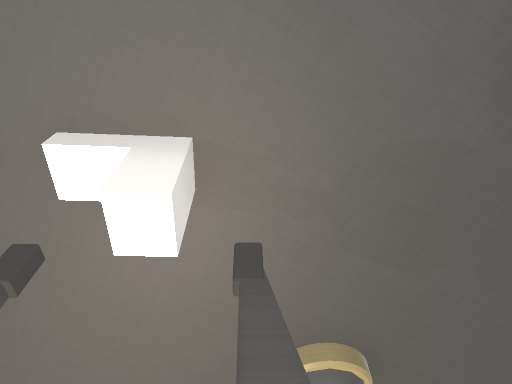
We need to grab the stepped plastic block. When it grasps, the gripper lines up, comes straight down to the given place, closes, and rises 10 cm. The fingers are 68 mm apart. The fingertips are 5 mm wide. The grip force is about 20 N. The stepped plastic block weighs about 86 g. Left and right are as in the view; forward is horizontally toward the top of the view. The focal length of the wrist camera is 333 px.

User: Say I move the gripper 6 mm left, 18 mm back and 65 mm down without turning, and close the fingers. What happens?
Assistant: It's held firmly, and lifts cleanly.

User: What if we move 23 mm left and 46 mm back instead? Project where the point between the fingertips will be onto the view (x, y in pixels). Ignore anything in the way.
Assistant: [104, 332]

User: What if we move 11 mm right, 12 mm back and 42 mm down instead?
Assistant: [191, 211]

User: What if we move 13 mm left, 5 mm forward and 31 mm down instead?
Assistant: [127, 193]
